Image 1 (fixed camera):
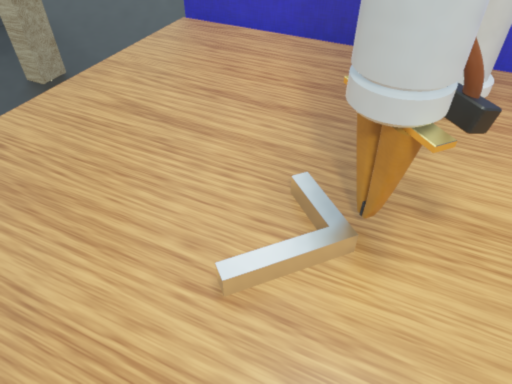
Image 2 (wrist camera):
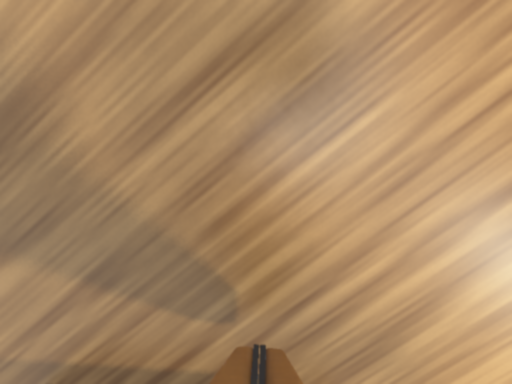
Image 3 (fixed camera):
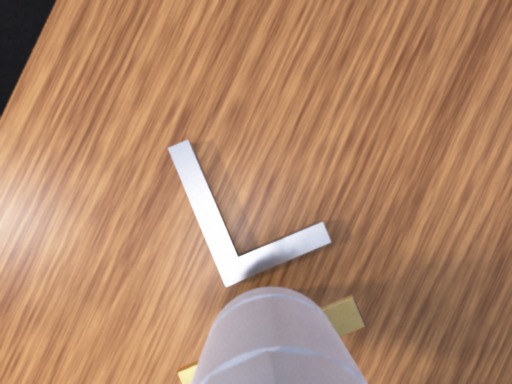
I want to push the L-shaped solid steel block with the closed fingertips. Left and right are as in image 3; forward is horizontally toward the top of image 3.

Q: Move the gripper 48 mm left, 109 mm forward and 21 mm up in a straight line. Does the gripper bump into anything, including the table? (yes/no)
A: yes
